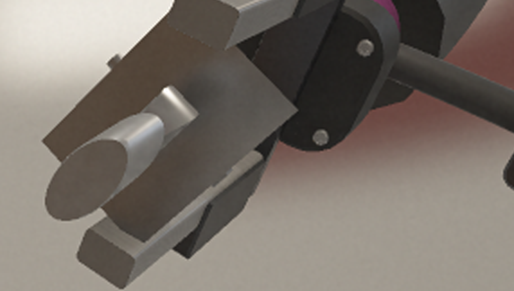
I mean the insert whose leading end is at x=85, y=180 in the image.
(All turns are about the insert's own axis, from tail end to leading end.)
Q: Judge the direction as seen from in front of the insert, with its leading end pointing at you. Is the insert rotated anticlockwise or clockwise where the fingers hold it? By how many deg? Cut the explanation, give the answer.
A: clockwise, 22°

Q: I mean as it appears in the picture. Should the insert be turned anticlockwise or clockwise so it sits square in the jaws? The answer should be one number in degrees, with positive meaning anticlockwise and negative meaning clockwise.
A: 22
